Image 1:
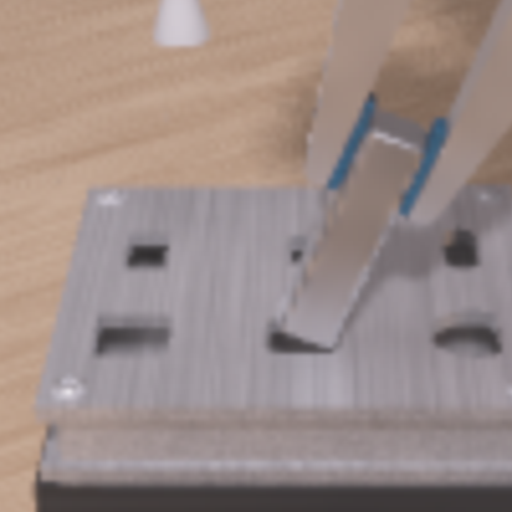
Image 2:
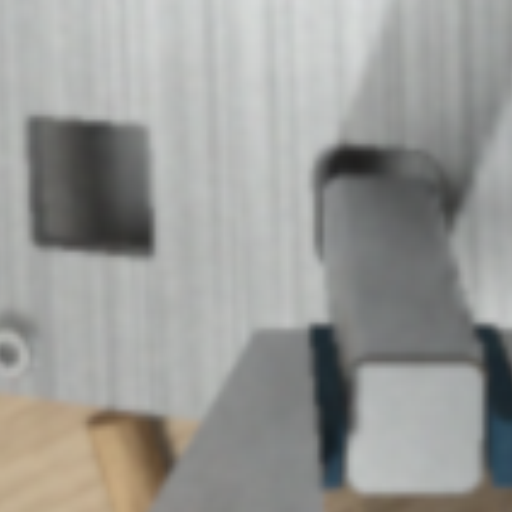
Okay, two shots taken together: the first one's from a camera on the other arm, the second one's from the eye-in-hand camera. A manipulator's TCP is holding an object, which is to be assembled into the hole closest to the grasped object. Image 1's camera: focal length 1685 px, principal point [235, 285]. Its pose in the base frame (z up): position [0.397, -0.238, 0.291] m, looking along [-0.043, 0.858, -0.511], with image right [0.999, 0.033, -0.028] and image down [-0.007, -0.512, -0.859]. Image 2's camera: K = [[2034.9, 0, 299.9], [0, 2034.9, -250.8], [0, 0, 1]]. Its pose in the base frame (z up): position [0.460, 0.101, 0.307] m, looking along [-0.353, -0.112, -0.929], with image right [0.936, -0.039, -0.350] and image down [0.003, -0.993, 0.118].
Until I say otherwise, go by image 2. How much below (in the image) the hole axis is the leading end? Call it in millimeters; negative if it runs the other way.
0.7

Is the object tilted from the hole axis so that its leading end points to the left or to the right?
Left

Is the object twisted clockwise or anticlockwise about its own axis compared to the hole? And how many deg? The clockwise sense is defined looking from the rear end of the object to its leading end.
Clockwise, 2°
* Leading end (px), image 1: [305, 326]
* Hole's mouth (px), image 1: [302, 333]
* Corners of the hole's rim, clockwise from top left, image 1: [268, 315], [336, 315], [336, 352], [267, 352]
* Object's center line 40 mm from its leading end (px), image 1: [388, 148]
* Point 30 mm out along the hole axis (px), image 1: [300, 193]
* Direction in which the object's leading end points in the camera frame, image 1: [-0.35, 0.80, 0.49]
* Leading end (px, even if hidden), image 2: [380, 230]
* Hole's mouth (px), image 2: [379, 214]
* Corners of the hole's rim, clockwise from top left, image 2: [317, 146], [440, 157], [443, 283], [321, 270]
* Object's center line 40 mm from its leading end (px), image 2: [411, 404]
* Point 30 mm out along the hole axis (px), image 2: [270, 329]
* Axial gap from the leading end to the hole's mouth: 2.1 mm
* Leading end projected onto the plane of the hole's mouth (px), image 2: [386, 222]
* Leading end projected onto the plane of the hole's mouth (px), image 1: [306, 335]
